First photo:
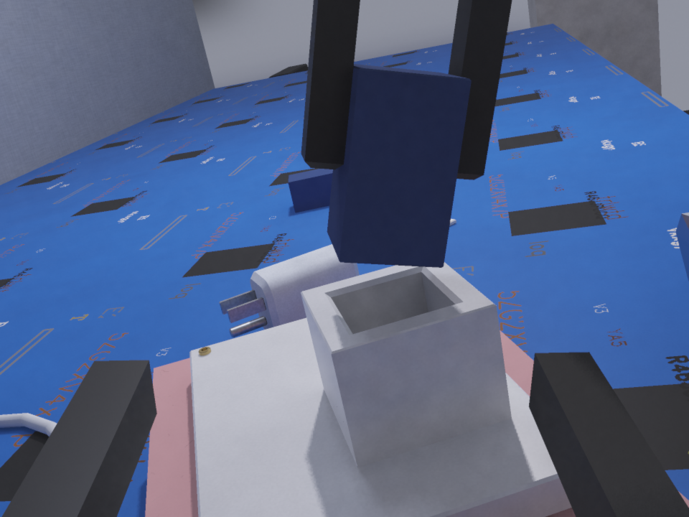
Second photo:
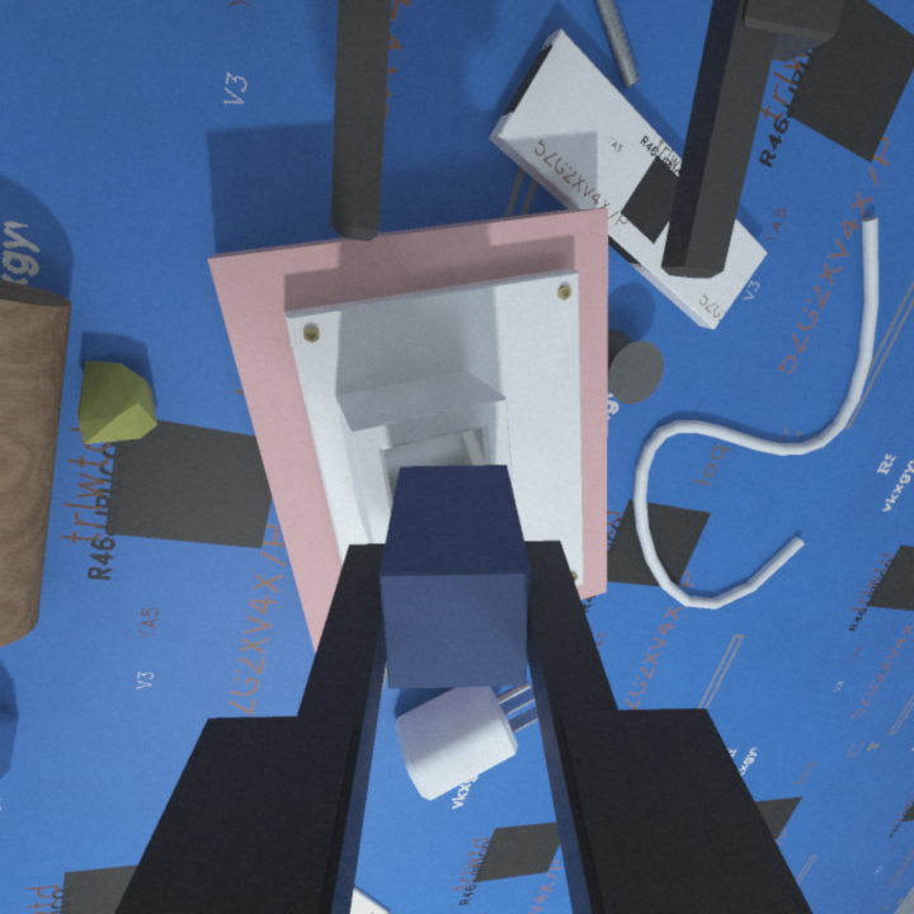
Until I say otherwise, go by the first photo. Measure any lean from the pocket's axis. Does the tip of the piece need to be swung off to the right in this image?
Yes.
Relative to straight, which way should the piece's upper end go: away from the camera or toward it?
Its upper end should go toward the camera.
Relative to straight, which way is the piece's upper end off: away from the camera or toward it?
Its upper end is off away from the camera.
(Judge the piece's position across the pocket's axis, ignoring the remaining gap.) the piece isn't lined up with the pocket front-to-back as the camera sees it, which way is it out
back, away from the camera
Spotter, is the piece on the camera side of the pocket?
No
